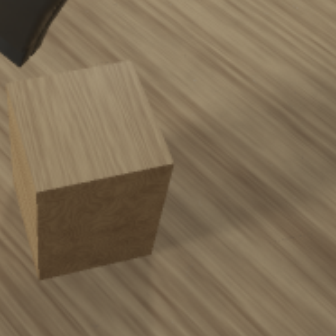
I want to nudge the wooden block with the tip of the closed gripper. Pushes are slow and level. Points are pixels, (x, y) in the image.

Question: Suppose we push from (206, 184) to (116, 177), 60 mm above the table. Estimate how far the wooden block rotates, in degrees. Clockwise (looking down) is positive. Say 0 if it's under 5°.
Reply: 18

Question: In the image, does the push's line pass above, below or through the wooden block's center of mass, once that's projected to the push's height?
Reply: Below it

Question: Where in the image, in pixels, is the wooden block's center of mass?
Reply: (83, 174)

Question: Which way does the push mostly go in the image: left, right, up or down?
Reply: left
